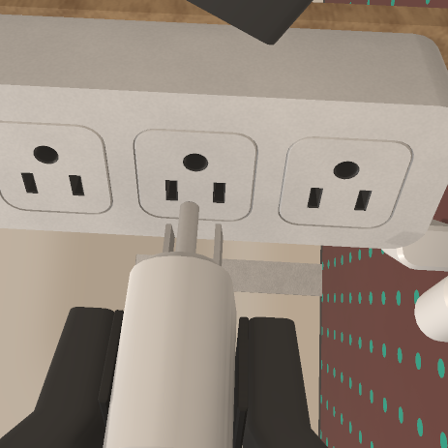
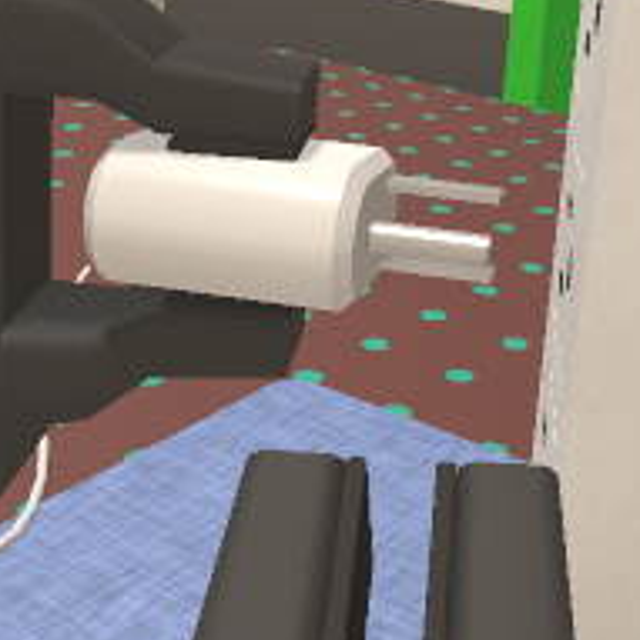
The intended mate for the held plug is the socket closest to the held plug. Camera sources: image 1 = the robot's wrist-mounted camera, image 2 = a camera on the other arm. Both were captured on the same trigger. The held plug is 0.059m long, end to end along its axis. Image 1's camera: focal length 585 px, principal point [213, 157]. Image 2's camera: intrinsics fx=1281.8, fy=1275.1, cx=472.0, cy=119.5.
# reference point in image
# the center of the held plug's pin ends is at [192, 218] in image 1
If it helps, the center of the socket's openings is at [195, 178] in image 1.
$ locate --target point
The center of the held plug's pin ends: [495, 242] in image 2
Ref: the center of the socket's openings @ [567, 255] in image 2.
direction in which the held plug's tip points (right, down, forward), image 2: [0.99, 0.12, -0.12]
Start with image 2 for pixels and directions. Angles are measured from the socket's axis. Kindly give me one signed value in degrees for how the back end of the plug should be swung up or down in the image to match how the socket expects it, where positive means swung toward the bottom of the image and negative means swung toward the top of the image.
+2°
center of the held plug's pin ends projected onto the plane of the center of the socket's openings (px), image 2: [566, 249]
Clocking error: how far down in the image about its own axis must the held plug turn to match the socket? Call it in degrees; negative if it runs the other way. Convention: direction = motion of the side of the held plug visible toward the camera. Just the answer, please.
6
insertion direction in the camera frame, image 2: [1.00, 0.09, 0.00]
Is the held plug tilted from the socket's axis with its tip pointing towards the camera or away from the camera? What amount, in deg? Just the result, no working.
7 degrees towards
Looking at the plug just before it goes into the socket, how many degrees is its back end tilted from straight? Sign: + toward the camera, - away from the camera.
-7°
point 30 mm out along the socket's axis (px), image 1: [185, 275]
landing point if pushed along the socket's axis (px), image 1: [195, 187]
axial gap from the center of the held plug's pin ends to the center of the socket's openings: 11 mm
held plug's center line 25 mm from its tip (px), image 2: [337, 222]
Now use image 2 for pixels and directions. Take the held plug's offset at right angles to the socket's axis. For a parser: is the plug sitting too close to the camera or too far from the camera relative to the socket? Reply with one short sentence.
It is too far from the camera.
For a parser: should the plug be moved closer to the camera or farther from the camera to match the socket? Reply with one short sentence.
It should be moved closer to the camera.
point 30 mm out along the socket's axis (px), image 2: [370, 238]
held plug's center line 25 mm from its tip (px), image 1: [184, 312]
